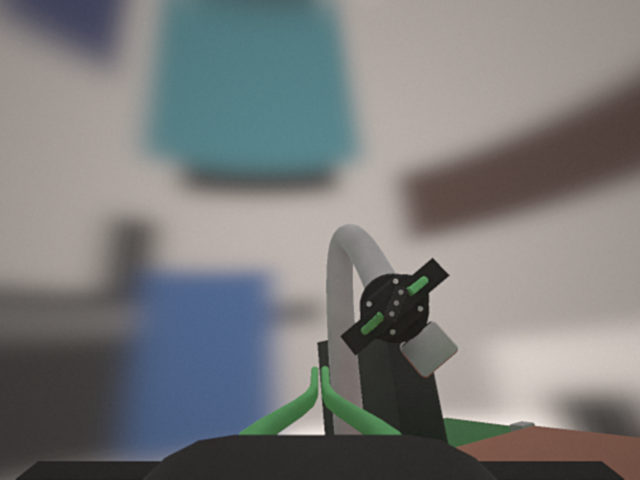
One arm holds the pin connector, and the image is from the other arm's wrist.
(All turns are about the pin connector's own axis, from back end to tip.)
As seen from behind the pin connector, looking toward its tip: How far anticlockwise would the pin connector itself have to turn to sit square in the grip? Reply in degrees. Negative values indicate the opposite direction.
26

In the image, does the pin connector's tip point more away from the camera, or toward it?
toward

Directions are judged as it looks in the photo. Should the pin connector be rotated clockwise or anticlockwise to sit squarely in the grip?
clockwise

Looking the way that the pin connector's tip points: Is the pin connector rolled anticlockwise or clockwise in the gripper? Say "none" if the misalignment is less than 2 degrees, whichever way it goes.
clockwise
